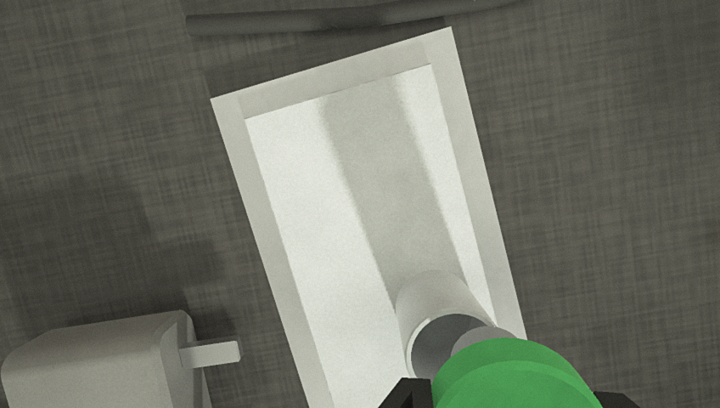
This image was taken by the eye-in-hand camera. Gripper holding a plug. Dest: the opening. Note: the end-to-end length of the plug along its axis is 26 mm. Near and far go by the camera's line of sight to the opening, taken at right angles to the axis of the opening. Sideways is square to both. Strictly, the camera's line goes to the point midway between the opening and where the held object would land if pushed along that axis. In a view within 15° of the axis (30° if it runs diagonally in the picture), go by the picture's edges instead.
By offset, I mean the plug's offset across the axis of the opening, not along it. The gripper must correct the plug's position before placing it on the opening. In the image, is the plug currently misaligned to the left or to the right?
To the right
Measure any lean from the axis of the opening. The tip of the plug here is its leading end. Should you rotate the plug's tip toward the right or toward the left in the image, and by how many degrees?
Toward the left, 5°
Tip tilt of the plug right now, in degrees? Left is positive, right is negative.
-5°
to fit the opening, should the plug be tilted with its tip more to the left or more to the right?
left
